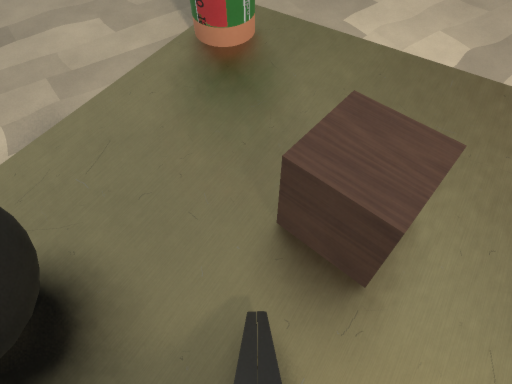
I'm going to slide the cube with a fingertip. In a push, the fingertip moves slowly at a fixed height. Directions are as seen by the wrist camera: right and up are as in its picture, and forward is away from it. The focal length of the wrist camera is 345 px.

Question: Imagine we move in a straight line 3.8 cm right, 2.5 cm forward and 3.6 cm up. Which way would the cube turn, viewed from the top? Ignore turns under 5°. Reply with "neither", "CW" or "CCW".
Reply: neither
